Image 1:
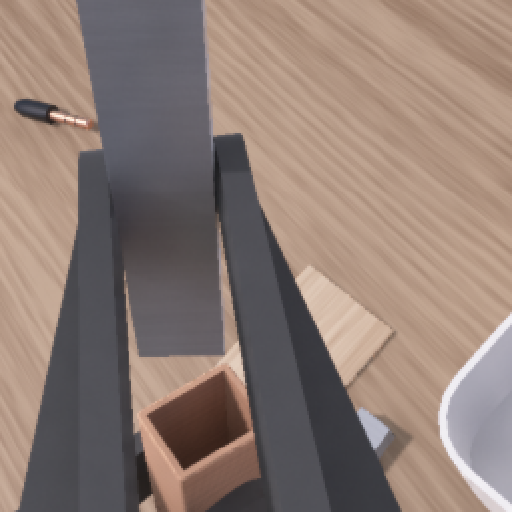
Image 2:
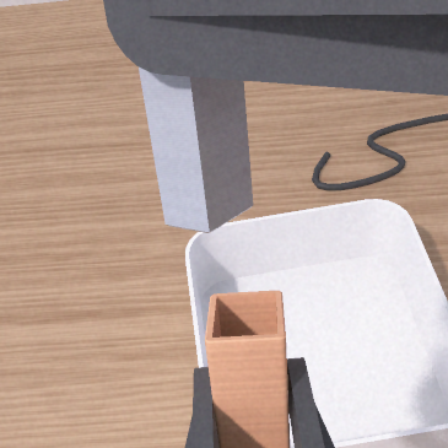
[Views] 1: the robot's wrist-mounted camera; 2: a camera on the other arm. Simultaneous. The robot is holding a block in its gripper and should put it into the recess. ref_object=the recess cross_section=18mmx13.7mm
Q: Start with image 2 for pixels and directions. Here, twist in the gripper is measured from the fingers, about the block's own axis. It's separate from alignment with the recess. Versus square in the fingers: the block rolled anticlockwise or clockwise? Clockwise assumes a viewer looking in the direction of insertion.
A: Clockwise
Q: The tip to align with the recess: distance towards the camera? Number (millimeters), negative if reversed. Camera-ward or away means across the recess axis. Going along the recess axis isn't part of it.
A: +0.5
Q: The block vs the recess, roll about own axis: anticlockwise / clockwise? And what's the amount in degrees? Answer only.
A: Clockwise, 33°
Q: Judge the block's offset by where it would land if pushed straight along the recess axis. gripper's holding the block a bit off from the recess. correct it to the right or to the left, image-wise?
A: to the right
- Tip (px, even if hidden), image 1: [182, 332]
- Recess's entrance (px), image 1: [204, 418]
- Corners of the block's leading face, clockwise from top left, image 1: [145, 310], [221, 309], [222, 355], [142, 356]
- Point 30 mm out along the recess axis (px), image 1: [196, 329]
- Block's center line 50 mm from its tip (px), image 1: [158, 128]
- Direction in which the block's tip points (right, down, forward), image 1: [0.09, 0.72, 0.69]
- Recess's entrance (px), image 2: [245, 313]
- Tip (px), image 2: [210, 216]
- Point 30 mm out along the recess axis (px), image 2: [234, 176]
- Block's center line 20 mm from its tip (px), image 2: [197, 108]
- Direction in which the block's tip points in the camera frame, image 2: [0.08, 0.81, 0.58]
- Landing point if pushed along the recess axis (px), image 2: [221, 315]
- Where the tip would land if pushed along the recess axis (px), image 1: [190, 397]
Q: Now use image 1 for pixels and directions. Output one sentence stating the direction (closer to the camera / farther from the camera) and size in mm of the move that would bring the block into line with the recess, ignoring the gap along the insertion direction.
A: Move it 4.7 mm closer to the camera.
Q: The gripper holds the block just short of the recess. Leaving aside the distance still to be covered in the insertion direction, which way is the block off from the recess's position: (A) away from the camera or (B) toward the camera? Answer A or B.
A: A
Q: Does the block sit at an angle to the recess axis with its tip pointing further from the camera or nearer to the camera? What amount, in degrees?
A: Nearer, 1°
